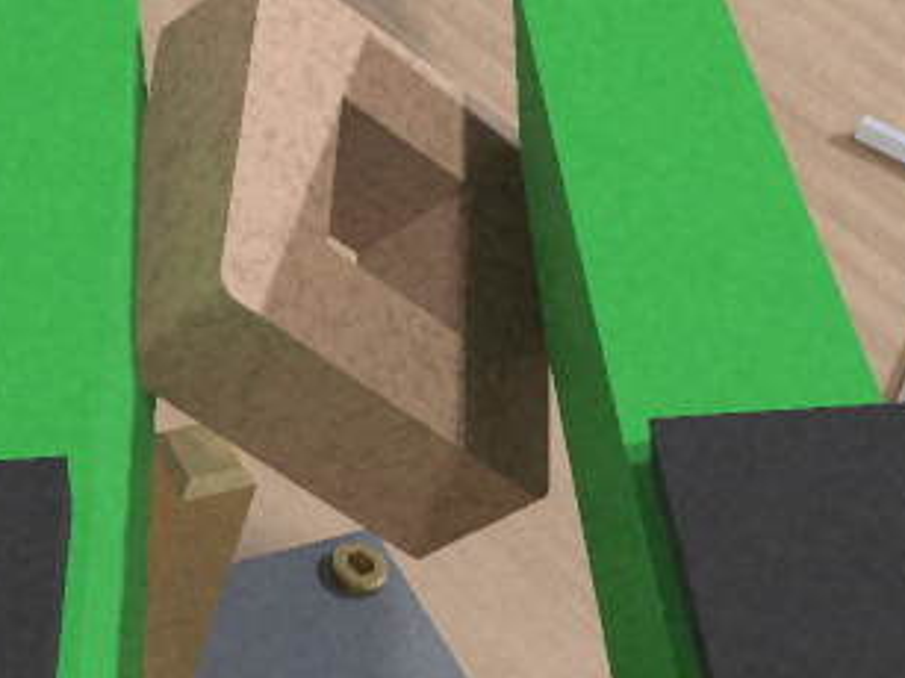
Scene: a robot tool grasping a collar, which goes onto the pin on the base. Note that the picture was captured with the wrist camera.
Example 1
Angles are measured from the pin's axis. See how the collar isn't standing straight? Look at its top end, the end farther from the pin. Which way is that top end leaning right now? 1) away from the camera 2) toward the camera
2
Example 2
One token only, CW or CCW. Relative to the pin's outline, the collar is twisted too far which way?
CW
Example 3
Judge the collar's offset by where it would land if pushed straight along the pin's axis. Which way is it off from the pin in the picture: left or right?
Right
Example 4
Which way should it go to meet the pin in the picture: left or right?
Left
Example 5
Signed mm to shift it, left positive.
2.1 mm
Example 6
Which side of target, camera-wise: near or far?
Near.
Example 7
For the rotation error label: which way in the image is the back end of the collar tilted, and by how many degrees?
Right, 31°
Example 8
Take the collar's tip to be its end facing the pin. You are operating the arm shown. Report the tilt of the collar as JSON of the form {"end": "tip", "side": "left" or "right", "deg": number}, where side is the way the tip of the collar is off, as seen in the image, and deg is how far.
{"end": "tip", "side": "left", "deg": 31}
